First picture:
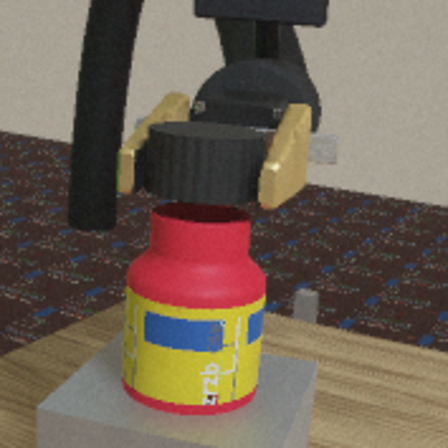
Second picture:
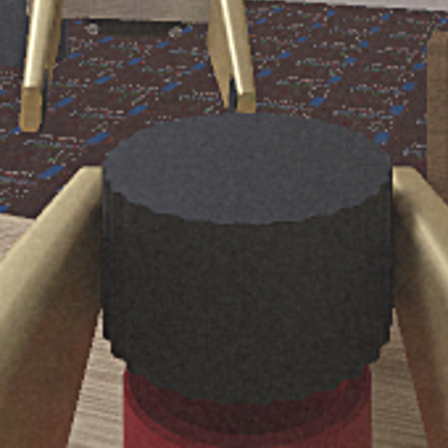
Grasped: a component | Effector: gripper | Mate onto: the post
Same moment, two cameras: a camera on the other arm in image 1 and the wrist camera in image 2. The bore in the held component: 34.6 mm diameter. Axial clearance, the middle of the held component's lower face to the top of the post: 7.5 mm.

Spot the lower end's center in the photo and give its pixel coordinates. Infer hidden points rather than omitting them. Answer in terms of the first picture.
(203, 191)
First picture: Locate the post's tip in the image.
(201, 212)
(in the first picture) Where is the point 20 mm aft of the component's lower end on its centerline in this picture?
(207, 132)
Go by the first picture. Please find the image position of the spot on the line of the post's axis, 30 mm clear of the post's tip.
(208, 125)
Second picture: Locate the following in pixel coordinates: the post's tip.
(247, 365)
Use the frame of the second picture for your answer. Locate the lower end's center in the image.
(247, 311)
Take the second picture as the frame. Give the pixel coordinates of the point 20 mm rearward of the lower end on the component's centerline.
(247, 166)
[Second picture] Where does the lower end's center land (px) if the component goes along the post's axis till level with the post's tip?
(247, 365)
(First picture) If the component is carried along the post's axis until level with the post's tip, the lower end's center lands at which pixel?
(201, 212)
